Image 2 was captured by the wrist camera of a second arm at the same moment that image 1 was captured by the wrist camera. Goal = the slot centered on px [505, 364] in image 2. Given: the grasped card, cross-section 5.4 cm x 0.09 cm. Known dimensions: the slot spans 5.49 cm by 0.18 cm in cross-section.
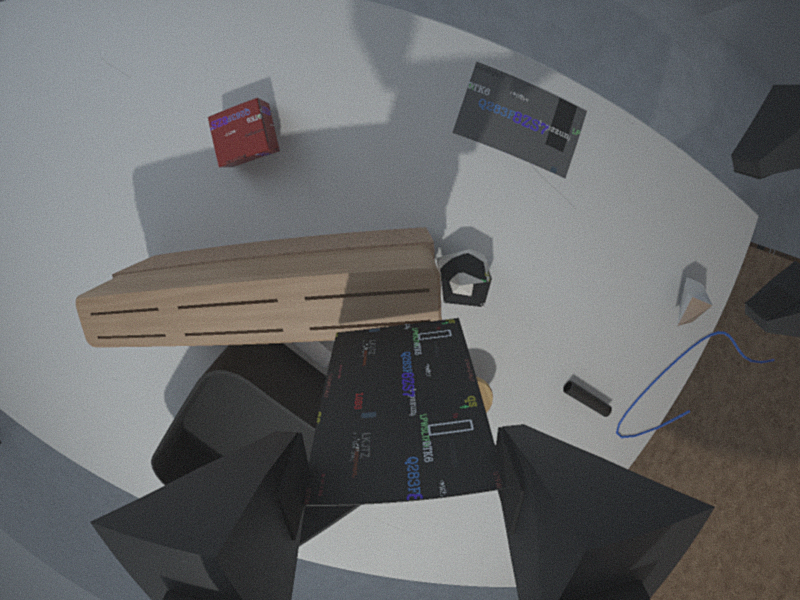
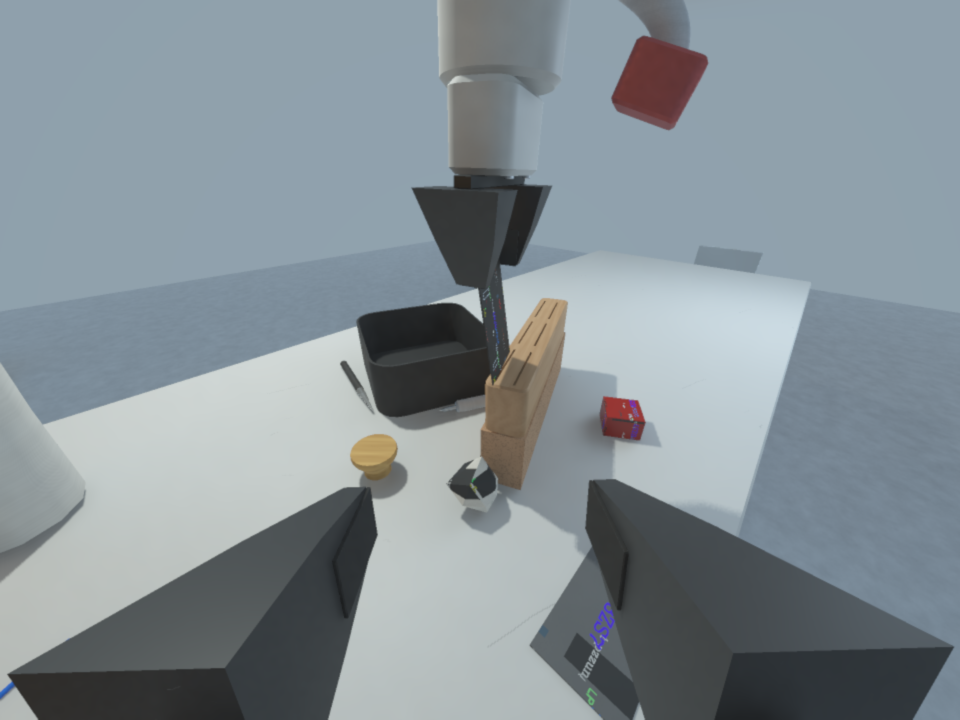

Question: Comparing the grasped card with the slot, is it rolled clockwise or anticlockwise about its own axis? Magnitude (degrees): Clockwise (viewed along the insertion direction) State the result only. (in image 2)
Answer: 3.8° anticlockwise
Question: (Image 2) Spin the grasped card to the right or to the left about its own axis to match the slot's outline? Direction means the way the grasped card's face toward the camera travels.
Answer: Left
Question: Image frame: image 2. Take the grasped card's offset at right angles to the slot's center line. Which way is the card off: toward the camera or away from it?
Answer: Toward the camera, 12 mm.
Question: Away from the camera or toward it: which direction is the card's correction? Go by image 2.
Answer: Away from the camera.
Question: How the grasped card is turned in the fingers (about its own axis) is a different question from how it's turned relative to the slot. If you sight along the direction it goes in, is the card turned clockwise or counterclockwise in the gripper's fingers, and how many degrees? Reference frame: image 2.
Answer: Counterclockwise, 5.7 degrees
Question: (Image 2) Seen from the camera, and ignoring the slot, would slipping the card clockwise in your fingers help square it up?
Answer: Yes
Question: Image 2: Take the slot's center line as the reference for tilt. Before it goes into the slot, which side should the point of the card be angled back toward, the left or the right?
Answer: It should be angled back toward the left.
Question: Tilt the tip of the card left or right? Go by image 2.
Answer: Left
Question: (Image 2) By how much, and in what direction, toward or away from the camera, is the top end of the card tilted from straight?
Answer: 2.4° away from the camera
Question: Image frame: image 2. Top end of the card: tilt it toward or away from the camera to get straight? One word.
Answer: toward
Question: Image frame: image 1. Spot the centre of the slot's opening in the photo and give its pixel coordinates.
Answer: [369, 325]
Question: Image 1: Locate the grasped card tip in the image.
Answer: [397, 325]
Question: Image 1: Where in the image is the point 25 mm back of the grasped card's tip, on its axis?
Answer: [398, 360]
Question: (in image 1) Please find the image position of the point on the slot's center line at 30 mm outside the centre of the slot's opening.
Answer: [363, 356]
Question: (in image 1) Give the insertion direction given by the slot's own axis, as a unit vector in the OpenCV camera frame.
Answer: [-0.01, -0.33, 0.94]
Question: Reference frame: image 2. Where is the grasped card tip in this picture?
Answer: [501, 367]
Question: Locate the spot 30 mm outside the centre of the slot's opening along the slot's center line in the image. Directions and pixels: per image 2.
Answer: [507, 329]
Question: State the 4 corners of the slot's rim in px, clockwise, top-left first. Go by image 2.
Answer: [513, 349], [515, 349], [496, 381], [493, 380]
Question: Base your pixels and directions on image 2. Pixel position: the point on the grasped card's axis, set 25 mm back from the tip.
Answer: [498, 337]
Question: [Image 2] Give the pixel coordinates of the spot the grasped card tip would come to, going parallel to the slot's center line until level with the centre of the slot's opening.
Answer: [501, 371]
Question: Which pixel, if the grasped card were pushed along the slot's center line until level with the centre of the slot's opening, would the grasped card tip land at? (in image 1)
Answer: [397, 322]
